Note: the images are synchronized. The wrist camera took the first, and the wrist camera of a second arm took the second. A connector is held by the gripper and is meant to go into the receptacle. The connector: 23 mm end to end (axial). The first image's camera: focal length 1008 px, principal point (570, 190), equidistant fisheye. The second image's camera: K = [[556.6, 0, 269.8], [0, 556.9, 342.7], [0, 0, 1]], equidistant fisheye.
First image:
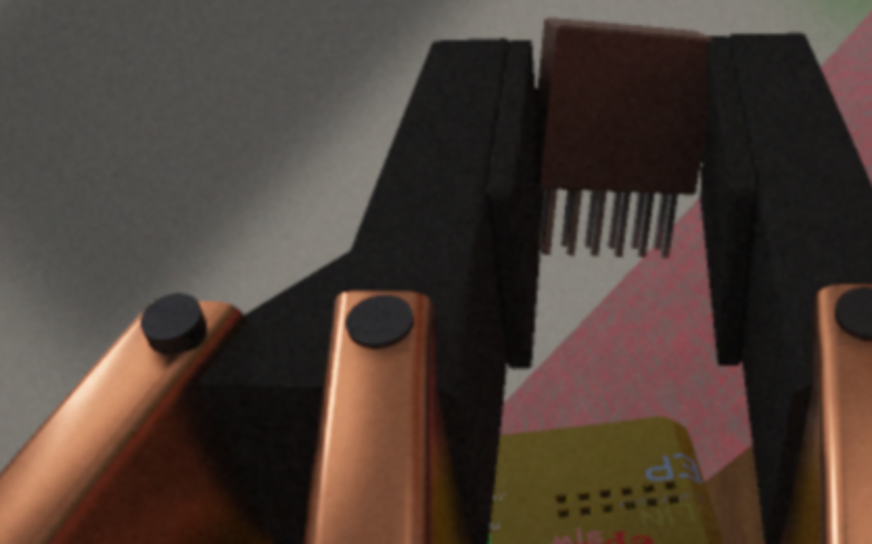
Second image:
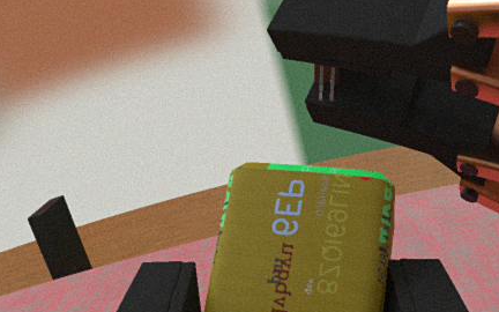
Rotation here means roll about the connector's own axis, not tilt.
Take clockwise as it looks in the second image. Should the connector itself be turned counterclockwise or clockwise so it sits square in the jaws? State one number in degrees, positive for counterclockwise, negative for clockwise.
16

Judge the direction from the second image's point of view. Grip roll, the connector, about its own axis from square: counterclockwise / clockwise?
Clockwise

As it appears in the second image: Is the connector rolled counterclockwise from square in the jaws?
No

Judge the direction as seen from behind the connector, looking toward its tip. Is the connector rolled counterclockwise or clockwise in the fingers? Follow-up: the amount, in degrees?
Counterclockwise, 16°
